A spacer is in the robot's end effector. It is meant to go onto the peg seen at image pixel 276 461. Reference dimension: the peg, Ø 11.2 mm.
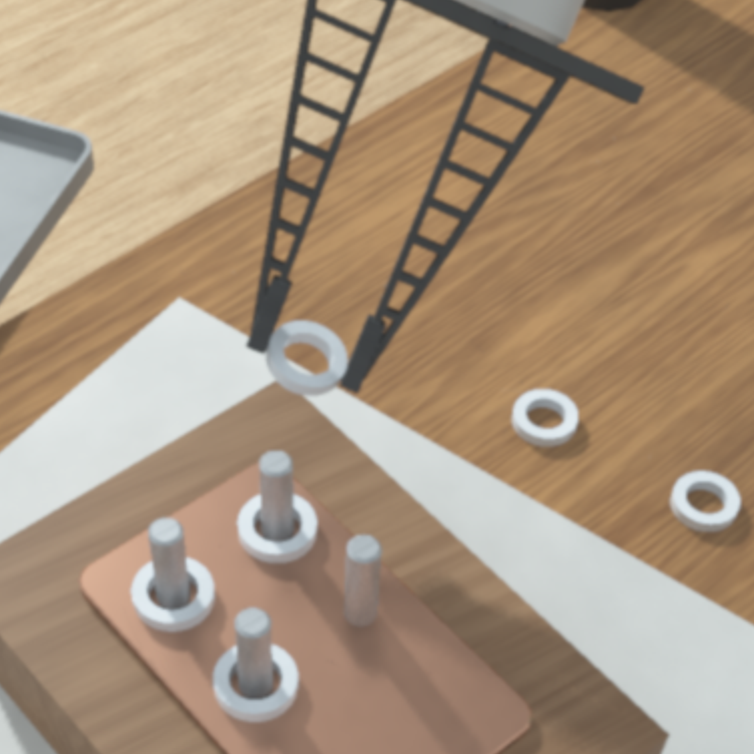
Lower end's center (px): x=304, y=363
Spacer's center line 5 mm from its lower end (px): x=308, y=354
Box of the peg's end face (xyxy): [262, 451, 289, 472]
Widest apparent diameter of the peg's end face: 27 px
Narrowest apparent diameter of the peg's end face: 21 px
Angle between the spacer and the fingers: 39 degrees
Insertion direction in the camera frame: [-0.05, 0.56, 0.83]
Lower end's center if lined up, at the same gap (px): x=275, y=450
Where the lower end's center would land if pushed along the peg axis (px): x=304, y=374

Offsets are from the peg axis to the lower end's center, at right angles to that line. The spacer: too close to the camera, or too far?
Too far

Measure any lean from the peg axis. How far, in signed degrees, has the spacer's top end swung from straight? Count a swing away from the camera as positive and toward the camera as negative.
-7°

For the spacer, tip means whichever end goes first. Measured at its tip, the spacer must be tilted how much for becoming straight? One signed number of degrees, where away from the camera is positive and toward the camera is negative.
-7°
